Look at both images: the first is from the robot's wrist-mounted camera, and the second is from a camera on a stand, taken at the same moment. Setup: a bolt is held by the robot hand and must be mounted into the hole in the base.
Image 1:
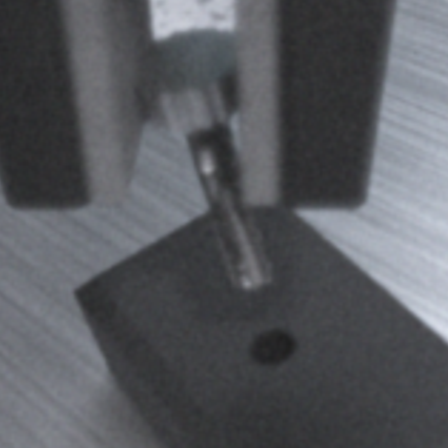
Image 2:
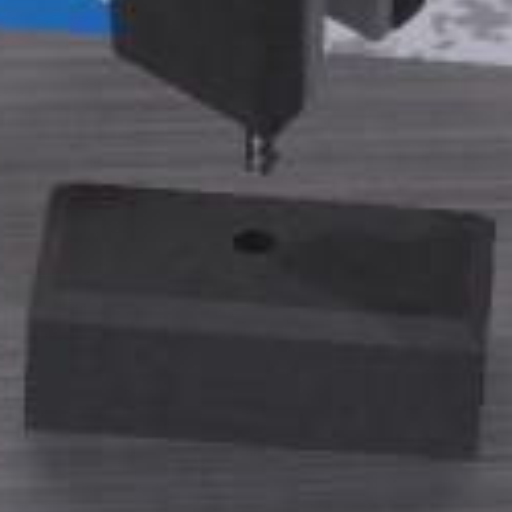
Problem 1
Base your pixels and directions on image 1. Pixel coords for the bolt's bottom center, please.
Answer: (252, 276)

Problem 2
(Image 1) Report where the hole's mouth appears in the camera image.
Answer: (272, 347)

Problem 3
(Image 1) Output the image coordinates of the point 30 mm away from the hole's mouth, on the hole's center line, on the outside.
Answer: (168, 3)

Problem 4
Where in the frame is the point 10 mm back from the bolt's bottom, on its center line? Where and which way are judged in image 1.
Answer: (219, 168)

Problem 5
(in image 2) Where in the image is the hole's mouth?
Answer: (255, 242)

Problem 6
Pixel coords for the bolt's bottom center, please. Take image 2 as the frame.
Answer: (260, 167)

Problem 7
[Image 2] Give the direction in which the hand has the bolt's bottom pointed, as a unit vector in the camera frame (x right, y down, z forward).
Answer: [-0.12, 0.83, 0.55]

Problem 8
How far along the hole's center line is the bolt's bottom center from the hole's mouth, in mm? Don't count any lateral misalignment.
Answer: 7.4 mm

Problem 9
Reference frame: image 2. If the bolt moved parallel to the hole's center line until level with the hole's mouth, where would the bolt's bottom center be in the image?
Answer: (257, 243)

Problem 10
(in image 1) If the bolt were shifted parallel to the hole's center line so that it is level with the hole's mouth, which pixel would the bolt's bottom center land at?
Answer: (273, 344)

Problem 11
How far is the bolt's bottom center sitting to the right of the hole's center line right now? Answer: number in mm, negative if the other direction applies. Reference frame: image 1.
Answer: 0.1
